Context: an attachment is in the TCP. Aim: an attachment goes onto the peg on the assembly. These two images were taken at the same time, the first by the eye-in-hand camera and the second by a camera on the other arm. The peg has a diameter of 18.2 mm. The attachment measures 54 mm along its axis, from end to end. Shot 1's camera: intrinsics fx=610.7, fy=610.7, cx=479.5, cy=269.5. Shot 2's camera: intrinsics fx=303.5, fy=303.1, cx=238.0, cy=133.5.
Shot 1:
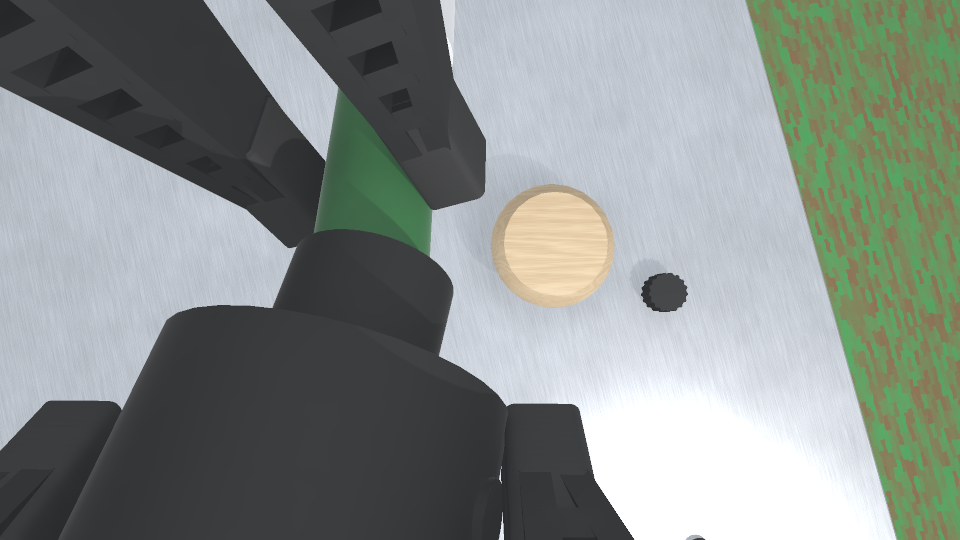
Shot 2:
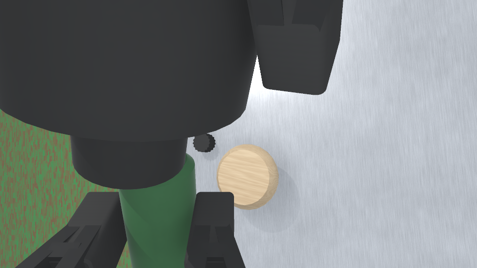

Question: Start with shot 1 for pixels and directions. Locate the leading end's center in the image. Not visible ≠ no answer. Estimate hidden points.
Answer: (375, 274)

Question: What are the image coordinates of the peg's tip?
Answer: (369, 274)

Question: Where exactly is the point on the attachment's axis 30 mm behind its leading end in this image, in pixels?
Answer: (308, 489)

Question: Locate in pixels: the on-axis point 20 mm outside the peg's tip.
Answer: (355, 400)

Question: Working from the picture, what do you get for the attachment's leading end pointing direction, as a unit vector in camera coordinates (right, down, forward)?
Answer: [0.18, -0.85, 0.50]

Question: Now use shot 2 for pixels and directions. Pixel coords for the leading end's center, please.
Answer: (132, 156)

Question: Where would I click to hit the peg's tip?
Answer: (155, 159)

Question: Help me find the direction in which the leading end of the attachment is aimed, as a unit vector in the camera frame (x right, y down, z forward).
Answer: [-0.18, 0.87, 0.46]

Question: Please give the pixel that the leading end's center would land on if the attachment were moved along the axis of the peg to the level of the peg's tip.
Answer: (133, 168)

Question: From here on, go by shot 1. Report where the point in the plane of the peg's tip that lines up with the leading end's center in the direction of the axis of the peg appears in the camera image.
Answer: (377, 256)

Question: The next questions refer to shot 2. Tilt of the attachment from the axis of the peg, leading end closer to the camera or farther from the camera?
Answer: Farther

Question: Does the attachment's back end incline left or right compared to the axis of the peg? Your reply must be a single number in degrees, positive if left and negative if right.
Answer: -8

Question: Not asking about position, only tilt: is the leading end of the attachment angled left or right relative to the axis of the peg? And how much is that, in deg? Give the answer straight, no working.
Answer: Left, 8°

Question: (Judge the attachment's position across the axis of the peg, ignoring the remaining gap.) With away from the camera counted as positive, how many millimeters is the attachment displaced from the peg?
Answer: -2.6 mm

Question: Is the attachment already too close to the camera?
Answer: Yes

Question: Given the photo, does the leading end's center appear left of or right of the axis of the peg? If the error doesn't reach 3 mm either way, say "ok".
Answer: Left

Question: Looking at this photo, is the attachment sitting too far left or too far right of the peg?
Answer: It's sitting too far left.

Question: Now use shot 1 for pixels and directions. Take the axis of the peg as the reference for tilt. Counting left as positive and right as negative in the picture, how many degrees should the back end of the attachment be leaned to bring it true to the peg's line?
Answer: -10°

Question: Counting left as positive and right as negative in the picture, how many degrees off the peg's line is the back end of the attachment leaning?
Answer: 10°
